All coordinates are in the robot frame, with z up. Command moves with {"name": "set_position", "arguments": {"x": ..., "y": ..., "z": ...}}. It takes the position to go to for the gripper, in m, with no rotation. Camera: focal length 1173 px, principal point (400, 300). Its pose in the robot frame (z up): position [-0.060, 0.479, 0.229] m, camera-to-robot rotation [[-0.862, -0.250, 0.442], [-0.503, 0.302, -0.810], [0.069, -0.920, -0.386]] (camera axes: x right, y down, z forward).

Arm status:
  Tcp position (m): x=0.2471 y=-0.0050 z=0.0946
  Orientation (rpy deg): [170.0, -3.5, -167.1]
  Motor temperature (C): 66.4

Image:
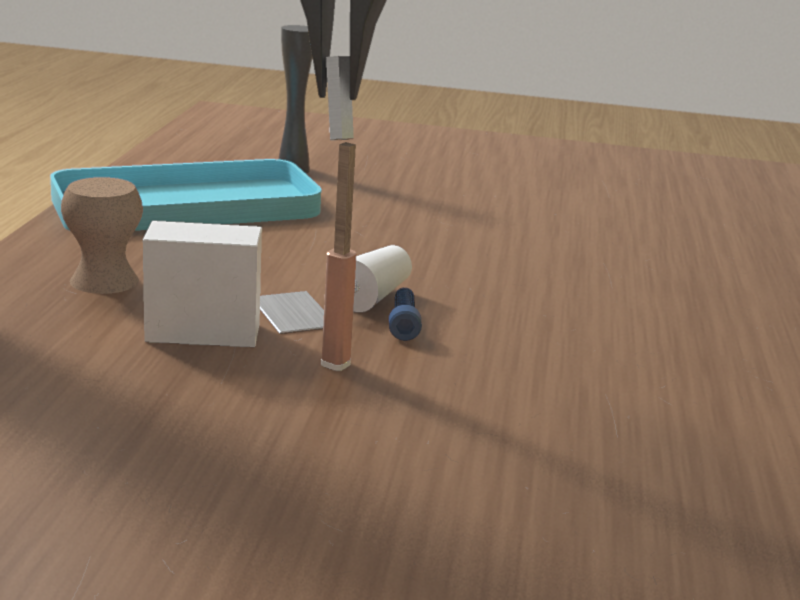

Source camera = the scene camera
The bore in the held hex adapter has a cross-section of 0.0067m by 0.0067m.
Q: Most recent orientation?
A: [170.0, -3.5, -167.1]
